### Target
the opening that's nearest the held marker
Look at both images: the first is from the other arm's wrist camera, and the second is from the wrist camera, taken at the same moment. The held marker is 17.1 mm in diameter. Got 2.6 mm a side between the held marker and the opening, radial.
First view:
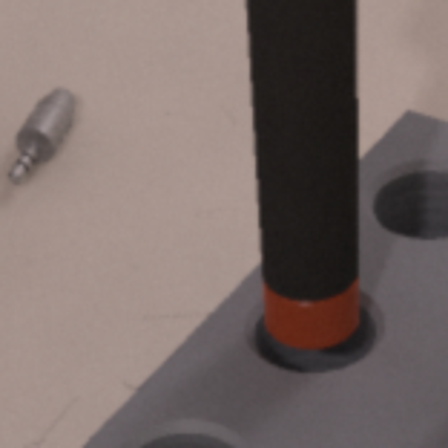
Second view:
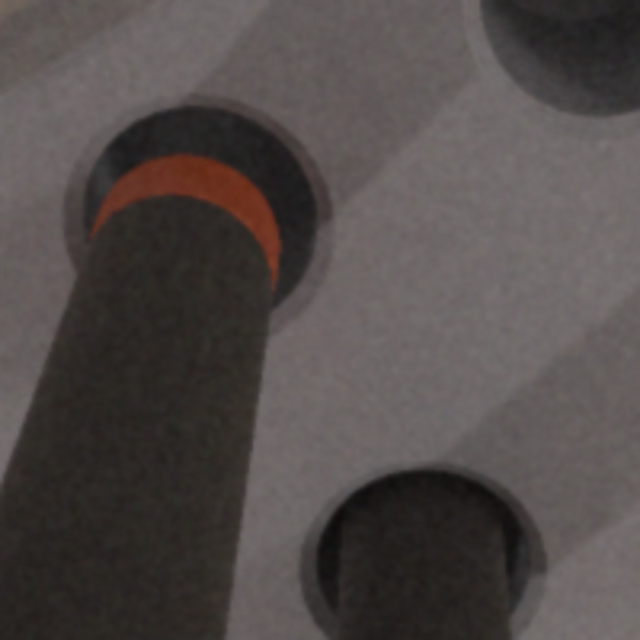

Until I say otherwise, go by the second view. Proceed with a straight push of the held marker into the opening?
Yes. It's lined up and straight, so slide it straight in.
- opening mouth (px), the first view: (314, 325)
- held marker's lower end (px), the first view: (312, 321)
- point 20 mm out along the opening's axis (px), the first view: (311, 234)
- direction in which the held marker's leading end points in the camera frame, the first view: [0.07, 0.65, 0.76]
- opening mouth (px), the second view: (198, 227)
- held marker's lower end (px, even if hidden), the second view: (188, 240)
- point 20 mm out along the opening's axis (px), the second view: (178, 308)
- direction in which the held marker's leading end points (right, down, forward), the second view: [0.00, -0.50, 0.86]
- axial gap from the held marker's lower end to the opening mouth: 1.7 mm
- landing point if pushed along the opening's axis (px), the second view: (190, 234)
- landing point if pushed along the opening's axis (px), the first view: (312, 329)
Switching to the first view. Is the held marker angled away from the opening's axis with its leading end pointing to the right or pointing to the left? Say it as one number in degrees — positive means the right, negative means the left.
-0.2
